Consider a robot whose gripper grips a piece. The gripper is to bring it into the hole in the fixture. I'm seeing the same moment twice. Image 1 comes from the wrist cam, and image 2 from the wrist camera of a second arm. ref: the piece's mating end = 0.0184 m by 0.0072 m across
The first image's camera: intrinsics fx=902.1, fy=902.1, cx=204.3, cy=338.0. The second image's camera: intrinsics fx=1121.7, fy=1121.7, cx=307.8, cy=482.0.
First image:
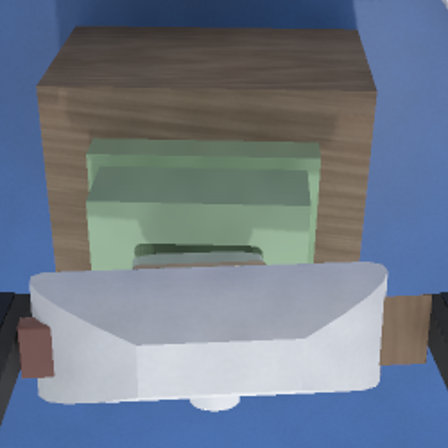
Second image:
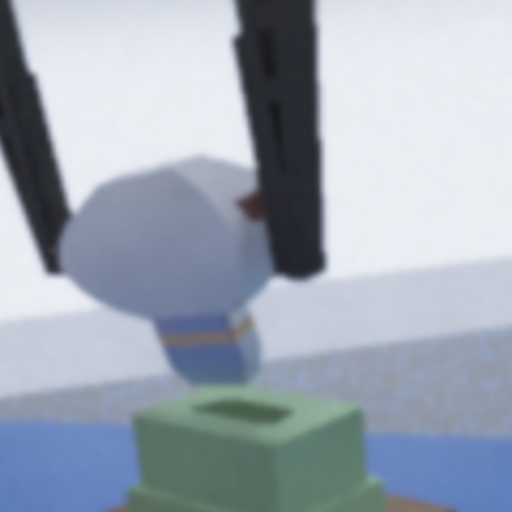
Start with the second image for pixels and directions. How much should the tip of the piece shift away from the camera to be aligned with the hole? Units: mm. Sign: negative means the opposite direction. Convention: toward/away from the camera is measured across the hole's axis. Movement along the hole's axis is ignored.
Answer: 2.4

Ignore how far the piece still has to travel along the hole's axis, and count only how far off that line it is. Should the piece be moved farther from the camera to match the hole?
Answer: Yes

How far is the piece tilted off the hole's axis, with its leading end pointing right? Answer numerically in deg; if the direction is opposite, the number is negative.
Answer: 14

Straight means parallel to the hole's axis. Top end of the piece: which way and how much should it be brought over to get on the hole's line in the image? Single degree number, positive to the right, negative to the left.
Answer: 14°

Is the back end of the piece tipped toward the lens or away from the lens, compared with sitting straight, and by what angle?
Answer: Toward the lens, 2°
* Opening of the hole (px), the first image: [198, 269]
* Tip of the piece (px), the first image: [194, 270]
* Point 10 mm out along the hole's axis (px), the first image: [194, 302]
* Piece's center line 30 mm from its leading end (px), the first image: [216, 349]
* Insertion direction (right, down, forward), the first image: [0.06, -0.55, 0.83]
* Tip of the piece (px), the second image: [227, 379]
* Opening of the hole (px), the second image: [245, 410]
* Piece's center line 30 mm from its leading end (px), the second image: [160, 203]
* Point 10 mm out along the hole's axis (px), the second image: [239, 352]
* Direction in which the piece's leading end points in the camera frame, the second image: [0.32, 0.86, 0.39]
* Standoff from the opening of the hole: 6.4 mm
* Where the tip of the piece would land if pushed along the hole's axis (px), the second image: [231, 416]
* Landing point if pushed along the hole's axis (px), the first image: [197, 249]

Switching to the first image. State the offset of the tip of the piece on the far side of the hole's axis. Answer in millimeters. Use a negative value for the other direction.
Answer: -3.3

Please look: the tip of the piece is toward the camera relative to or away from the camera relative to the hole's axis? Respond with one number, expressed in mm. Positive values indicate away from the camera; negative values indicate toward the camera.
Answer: -3.3
